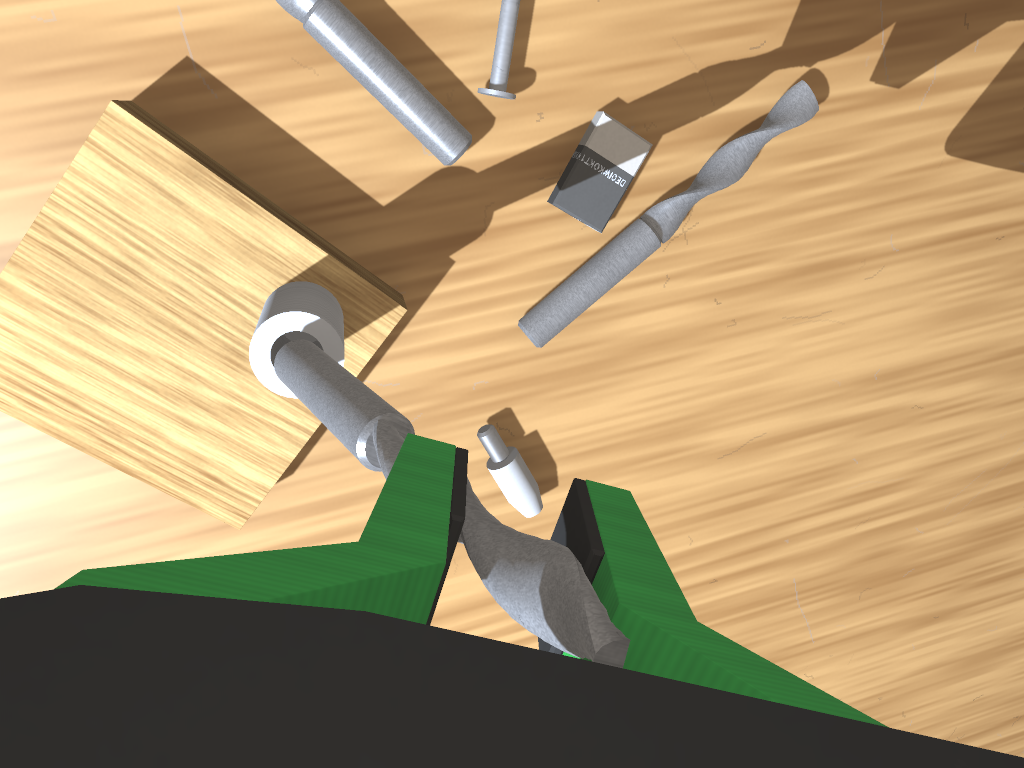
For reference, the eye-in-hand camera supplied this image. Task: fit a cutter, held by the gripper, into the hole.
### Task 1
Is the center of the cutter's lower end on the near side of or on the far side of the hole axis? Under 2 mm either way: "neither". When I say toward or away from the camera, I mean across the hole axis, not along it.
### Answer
neither
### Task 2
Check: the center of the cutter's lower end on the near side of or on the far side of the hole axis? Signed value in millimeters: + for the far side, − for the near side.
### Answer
0
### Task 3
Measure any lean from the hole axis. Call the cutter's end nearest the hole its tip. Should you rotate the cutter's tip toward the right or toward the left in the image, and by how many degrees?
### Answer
Toward the right, 20°
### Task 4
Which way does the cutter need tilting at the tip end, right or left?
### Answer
Right
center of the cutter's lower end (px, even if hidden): (297, 361)
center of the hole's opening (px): (297, 355)
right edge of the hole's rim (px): (323, 360)
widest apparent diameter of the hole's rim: 54 px
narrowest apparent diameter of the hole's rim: 49 px
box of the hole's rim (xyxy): [270, 331, 324, 380]
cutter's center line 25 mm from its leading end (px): (344, 404)
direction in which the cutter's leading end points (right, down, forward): [-0.55, -0.33, 0.77]
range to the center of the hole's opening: 14.9 cm
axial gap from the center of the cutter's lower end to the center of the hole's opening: 3 mm
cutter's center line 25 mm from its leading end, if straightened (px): (289, 410)
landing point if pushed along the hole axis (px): (297, 357)
